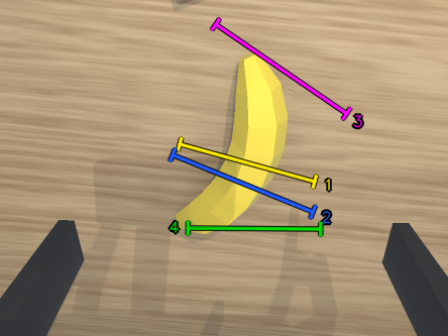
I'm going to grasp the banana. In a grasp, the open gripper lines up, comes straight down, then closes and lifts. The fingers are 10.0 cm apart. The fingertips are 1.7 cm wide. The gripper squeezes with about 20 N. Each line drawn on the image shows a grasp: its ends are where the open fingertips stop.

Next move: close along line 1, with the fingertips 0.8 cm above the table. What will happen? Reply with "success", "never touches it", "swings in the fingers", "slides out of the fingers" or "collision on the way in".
success
